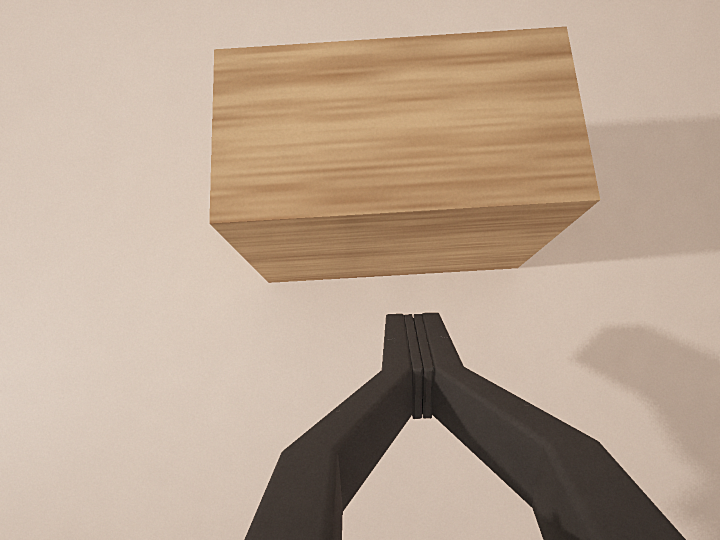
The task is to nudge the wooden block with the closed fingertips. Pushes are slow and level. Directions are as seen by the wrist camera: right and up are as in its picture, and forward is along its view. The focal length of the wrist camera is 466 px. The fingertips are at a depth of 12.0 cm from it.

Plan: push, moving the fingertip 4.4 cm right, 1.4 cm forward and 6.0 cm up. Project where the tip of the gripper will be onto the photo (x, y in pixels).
[559, 121]

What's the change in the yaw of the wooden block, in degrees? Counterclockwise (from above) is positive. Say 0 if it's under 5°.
32
